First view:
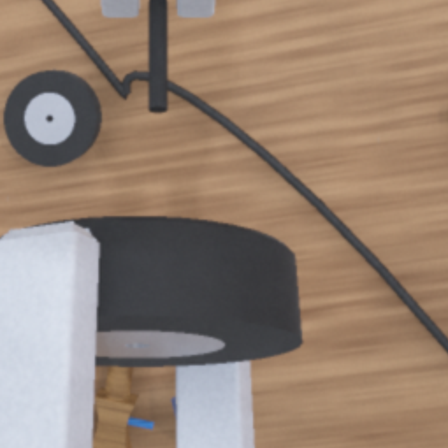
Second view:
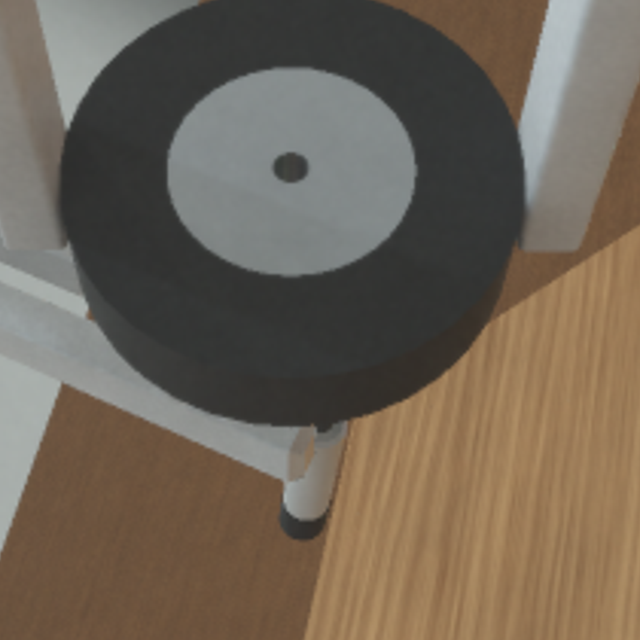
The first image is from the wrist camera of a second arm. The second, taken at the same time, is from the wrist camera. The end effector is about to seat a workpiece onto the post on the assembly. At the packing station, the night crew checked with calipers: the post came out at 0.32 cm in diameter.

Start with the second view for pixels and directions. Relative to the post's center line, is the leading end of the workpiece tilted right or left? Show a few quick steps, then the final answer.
Leading end at [290, 231]
10 mm back along its center line: [290, 177]
If it were straight, that would be at [296, 179]
The difference has a component of 5.9 px left
At about 10.35 px/mm, that's 5.9 / 10.35 = 0.6 mm
Its back end leans asin(0.6 / 10) = 3° that way, so its leading end points right
So: right
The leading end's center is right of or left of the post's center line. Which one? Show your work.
Leading end at [290, 231], post at [338, 339]
Gap along the axis ≈ 25.0 mm
Pushed straight on, it lands at [279, 336]
Its miss has a component of 58.7 px left
Scale that way ≈ 8.44 px/mm
Offset = 58.7 / 8.44 = 7.0 mm
So: left
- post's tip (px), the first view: [158, 109]
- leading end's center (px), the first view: [138, 259]
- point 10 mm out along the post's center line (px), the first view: [158, 169]
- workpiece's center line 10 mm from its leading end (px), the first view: [137, 332]
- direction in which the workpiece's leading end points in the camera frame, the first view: [0.00, -0.87, 0.50]
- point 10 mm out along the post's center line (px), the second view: [345, 301]
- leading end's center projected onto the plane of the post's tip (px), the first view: [140, 95]
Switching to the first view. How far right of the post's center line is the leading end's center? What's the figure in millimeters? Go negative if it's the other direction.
-2.8
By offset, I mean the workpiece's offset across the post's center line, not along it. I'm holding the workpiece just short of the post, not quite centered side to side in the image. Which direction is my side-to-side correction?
Rightward.
